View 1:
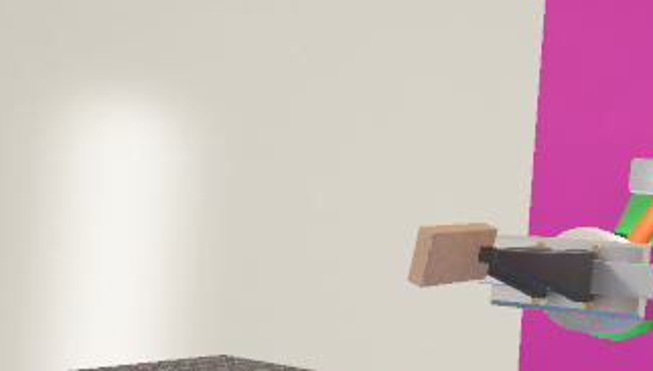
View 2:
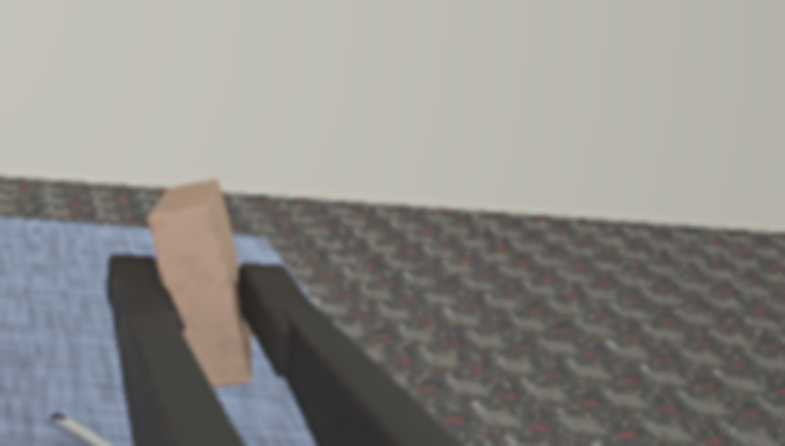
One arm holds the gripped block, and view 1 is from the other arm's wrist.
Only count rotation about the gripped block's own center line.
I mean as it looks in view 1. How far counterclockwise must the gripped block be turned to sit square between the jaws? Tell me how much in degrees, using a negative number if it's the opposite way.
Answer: +16.2

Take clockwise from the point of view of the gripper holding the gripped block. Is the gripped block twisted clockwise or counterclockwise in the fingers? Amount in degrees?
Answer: Counterclockwise, 16.2°
